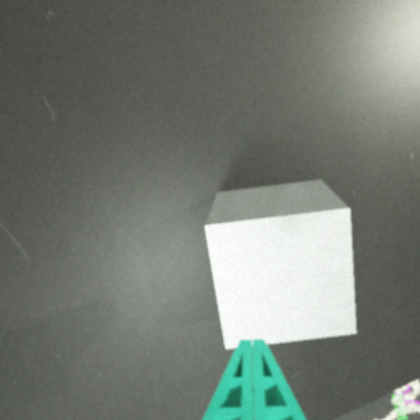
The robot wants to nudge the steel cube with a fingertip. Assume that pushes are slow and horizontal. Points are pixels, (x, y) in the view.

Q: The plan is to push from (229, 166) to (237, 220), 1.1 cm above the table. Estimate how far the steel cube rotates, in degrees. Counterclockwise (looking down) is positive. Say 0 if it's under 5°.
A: 11
